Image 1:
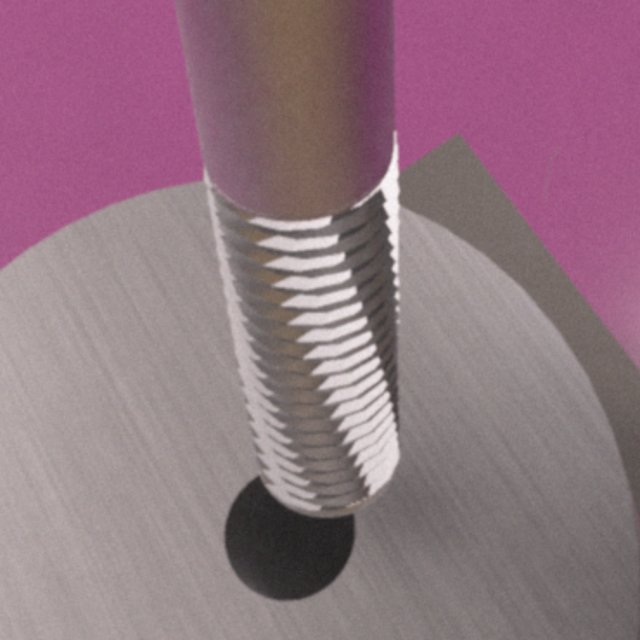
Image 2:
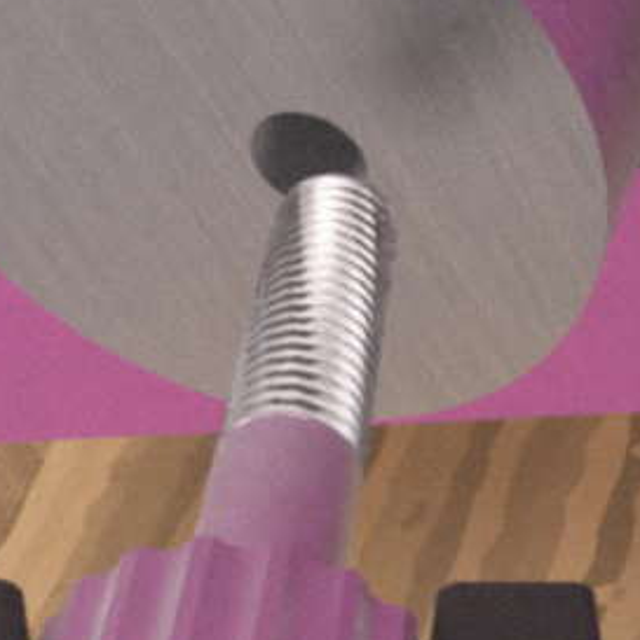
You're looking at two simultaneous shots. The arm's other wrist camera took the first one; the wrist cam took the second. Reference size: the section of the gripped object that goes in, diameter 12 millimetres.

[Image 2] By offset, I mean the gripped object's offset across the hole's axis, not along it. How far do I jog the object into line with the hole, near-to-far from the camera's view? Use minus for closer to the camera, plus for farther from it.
+5.5 mm
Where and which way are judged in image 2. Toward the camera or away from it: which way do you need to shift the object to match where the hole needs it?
Away
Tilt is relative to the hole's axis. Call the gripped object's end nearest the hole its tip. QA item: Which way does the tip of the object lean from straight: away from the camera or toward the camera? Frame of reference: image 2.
The tip leans 18.7° away from the camera.
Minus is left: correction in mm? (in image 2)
-5.2 mm
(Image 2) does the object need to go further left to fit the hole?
yes
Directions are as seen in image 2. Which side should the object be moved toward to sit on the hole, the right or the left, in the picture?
left
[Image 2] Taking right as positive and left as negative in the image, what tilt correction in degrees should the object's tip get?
6.9°
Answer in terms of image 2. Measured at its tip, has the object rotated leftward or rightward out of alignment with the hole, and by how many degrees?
Leftward, 6.9°
